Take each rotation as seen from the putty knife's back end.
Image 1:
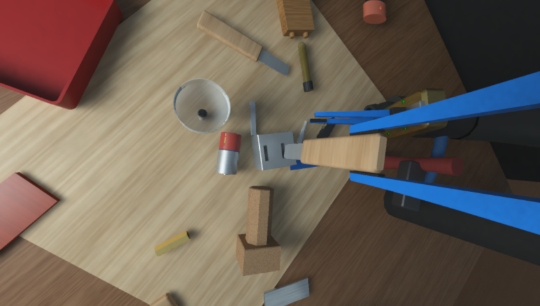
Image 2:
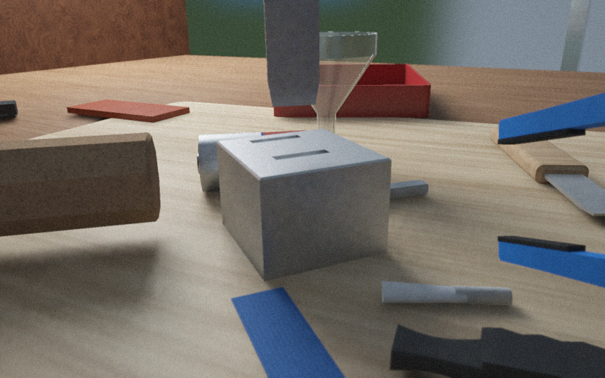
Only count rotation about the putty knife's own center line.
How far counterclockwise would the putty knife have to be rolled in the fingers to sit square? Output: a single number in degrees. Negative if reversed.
8
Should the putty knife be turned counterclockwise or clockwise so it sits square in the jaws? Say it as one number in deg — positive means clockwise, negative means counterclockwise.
-8
